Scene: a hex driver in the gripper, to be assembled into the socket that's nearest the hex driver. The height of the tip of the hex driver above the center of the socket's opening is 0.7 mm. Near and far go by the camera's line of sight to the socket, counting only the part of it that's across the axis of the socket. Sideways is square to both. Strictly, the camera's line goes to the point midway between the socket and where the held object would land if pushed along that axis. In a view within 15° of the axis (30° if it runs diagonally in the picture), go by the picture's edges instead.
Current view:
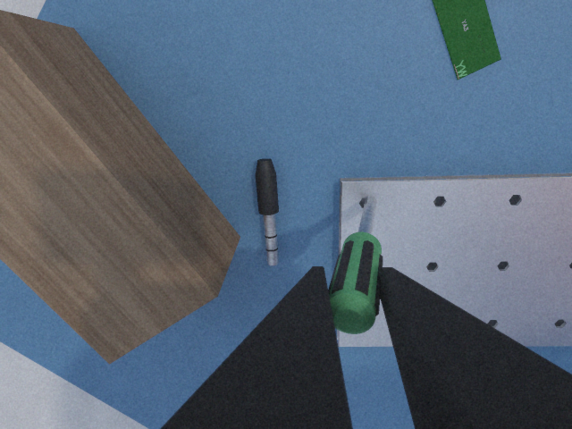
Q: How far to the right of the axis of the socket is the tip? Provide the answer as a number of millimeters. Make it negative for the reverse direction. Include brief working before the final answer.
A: Tip at (371,200), socket at (365,203)
Gap along the axis ≈ 0.7 mm
Pushed straight in, it lands at (370,199)
Its miss has a component of 6.3 px to the right
Scale that way ≈ 2.08 px/mm
Offset = 6.3 / 2.08 = 3.0 mm
Final answer: 3.0
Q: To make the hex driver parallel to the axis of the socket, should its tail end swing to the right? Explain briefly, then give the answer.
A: Tip at (371,200)
50 mm back along its center line: (361,250)
If it were straight, that would be at (396,241)
The difference has a component of 34.4 px to the left
At about 2.78 px/mm, that's 34.4 / 2.78 = 12.4 mm
Its tail end leans asin(12.4 / 50) = 14° that way, so its tip points to the right
Final answer: yes
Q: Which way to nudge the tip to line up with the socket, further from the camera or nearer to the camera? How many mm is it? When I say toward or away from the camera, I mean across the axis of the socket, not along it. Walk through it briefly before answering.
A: Tip at (371,200), socket at (365,203)
Gap along the axis ≈ 0.7 mm
Pushed straight in, it lands at (370,199)
Its miss has a component of 0.1 px nearer to the camera
Scale that way ≈ 1.91 px/mm
Offset = 0.1 / 1.91 = 0.1 mm
Final answer: further, 0.1 mm
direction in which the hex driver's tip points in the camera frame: [0.27, -0.40, 0.87]
